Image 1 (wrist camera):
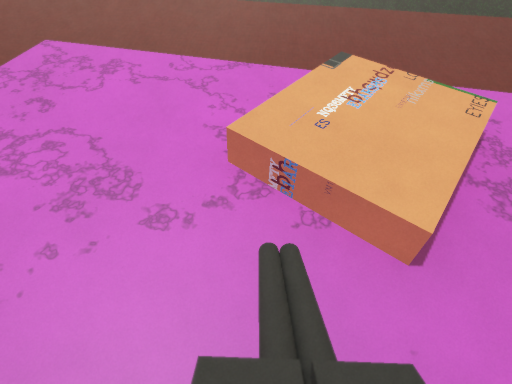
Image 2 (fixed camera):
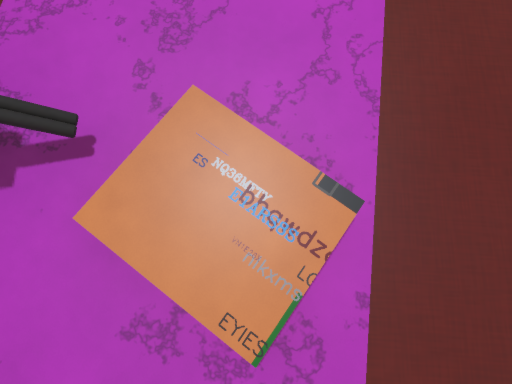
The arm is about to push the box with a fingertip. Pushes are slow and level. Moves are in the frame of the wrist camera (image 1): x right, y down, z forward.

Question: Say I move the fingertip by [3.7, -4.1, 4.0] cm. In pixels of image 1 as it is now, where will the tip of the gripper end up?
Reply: [344, 157]

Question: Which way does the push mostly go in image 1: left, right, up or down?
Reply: up

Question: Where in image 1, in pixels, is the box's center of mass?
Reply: [366, 130]

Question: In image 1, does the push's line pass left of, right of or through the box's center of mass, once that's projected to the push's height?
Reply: Through it

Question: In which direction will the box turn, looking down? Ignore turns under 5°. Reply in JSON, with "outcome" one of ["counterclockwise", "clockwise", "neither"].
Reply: {"outcome": "neither"}
